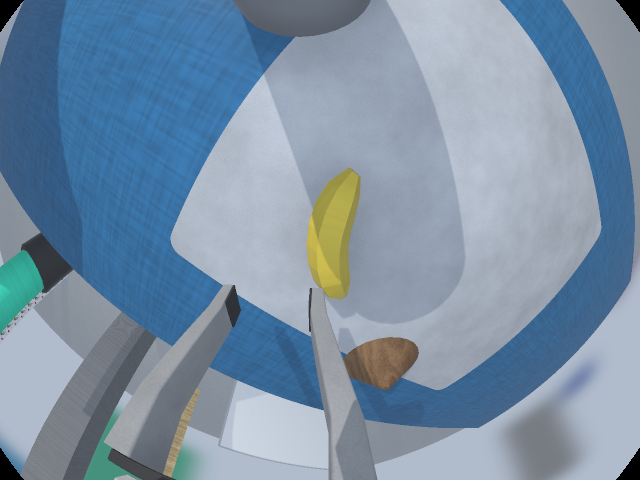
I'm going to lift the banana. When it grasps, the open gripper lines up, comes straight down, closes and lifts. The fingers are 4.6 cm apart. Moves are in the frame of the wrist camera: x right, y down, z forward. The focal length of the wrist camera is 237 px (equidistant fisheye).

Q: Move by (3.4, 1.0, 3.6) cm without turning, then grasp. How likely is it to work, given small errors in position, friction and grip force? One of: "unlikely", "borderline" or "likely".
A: borderline

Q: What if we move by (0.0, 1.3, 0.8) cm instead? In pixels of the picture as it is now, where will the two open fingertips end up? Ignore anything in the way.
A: (243, 314) and (310, 317)

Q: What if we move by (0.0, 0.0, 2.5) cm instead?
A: (249, 290) and (311, 292)

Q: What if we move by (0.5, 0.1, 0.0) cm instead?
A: (245, 300) and (318, 303)
